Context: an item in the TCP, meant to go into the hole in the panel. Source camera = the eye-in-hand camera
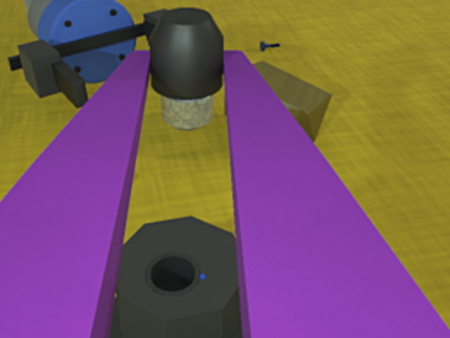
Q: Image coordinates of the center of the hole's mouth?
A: (172, 273)
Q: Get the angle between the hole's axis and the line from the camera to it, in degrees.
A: 44 deg
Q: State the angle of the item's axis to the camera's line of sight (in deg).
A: 58 deg
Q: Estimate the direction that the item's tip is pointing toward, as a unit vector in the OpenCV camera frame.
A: [0.00, 0.92, 0.39]
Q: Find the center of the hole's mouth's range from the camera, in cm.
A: 23.4 cm
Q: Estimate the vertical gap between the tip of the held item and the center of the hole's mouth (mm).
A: 70.2 mm
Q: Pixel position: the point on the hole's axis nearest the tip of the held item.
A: (169, 111)
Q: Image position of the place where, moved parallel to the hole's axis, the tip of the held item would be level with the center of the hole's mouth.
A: (188, 285)
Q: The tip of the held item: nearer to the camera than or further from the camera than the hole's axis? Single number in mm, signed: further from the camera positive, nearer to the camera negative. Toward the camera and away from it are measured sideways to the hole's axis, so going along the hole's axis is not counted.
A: -6.0
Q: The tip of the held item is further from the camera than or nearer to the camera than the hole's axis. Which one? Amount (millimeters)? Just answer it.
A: nearer, 6.0 mm
